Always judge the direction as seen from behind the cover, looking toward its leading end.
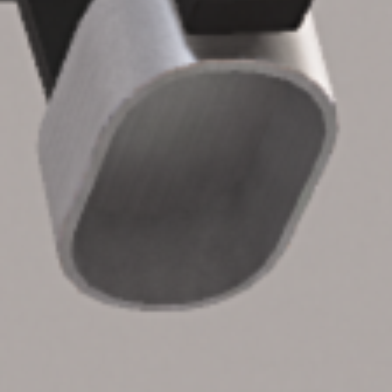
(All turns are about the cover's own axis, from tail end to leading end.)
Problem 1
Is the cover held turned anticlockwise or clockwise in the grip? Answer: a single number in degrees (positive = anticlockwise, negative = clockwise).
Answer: 4.6
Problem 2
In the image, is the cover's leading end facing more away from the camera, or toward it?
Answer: Toward
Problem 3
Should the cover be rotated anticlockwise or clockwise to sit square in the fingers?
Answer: Clockwise
